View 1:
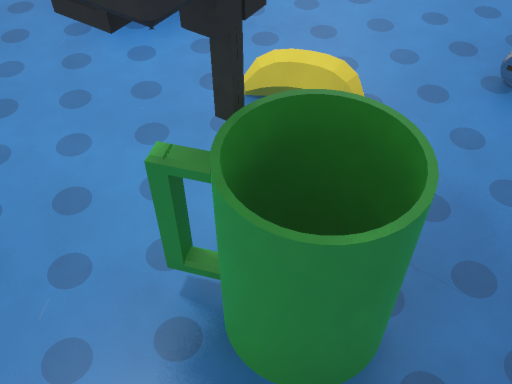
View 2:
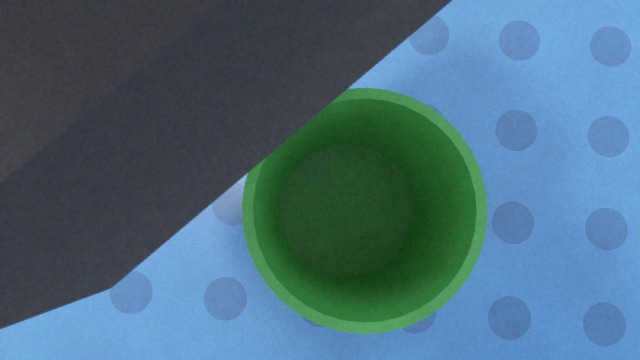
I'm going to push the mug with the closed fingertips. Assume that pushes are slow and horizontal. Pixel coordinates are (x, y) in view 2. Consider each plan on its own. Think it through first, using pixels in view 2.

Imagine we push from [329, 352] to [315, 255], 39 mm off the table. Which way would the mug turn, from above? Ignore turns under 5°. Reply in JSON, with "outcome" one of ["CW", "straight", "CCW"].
Center of mass: [339, 201]
Looking along the push, its line passes 14 mm left of the center of mass.
Pushing on the left turns it clockwise.
Answer: {"outcome": "CW"}

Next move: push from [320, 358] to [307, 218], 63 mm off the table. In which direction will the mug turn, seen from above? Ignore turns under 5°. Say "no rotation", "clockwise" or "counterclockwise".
Center of mass: [339, 201]
Looking along the push, its line passes 15 mm left of the center of mass.
Pushing on the left turns it clockwise.
Answer: clockwise
